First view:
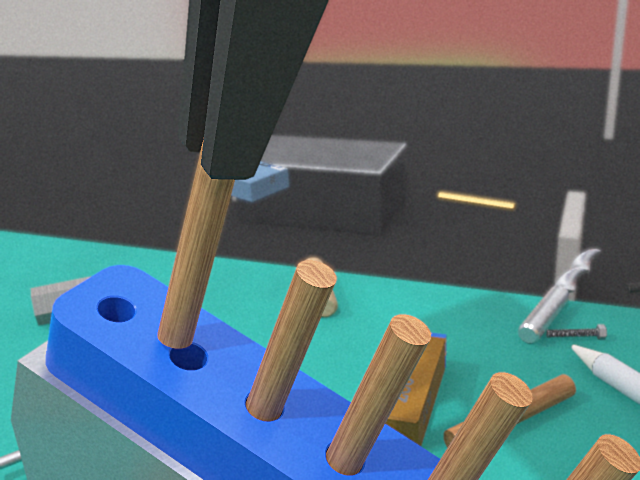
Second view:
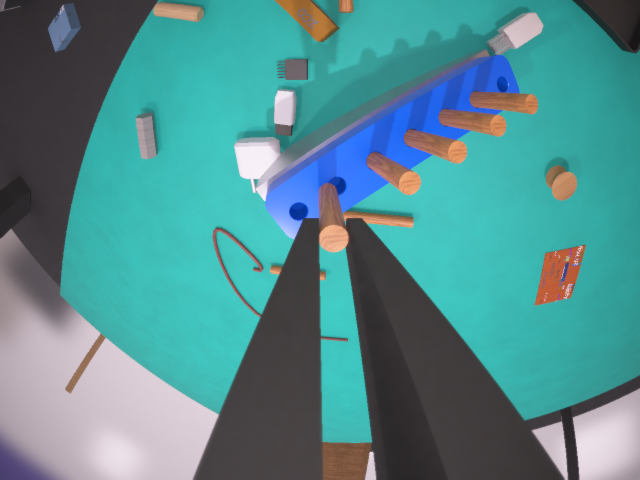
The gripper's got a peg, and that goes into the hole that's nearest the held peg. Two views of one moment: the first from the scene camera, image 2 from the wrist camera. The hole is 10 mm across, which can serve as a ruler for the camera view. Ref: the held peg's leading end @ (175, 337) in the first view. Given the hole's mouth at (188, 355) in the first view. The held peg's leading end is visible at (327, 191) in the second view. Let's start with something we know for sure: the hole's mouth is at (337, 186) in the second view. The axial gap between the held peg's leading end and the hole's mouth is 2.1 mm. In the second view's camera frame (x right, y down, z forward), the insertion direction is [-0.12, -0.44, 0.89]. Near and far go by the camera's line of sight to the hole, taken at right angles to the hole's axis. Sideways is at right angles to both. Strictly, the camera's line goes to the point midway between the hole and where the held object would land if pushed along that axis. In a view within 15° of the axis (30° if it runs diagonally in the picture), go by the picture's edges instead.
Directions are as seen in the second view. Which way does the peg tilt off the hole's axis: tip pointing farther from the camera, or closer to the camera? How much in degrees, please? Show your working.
Tip at (327, 191)
50 mm back along its center line: (332, 225)
If it were straight, that would be at (347, 230)
The difference has a component of 11.9 px closer to the camera
At about 2.47 px/mm, that's 11.9 / 2.47 = 4.8 mm
Its back end leans asin(4.8 / 50) = 6° that way, so its tip points farther from the camera
=> 6° farther
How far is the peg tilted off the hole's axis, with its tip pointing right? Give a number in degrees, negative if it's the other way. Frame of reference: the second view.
4
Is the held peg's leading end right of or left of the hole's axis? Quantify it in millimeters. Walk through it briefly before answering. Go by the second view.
Tip at (327, 191), hole at (337, 186)
Gap along the axis ≈ 2.1 mm
Pushed straight in, it lands at (327, 190)
Its miss has a component of 10.9 px left
Scale that way ≈ 1.88 px/mm
Offset = 10.9 / 1.88 = 5.8 mm
=> 5.8 mm left
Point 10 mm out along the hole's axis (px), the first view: (196, 328)
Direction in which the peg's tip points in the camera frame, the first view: [-0.29, 0.85, 0.43]
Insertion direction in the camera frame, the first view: [-0.31, 0.78, 0.54]
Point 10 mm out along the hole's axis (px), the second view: (340, 191)
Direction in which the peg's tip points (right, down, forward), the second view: [-0.01, -0.40, 0.92]
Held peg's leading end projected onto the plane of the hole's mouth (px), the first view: (173, 342)
